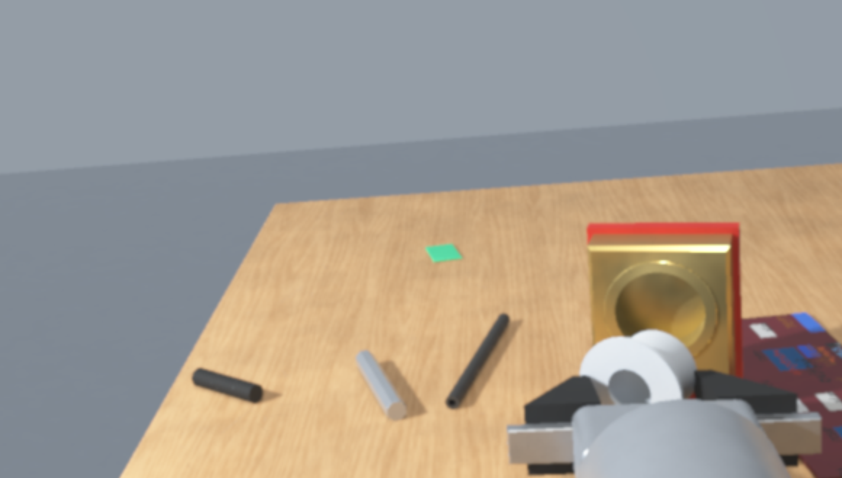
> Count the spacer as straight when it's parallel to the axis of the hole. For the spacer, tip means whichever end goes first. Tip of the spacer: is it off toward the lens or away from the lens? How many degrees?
Toward the lens, 7°
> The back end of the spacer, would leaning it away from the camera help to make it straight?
No
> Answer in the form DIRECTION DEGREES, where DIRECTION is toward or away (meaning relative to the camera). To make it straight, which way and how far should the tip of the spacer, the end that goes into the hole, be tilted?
away 7
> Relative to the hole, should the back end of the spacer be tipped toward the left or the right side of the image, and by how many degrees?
Toward the right side, 20 degrees
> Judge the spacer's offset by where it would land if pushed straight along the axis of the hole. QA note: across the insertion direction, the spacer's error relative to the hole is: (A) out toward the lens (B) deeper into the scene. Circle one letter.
B
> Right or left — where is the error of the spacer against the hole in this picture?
Right
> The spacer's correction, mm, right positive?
-6 mm
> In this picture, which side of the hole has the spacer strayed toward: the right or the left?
It has strayed toward the right.
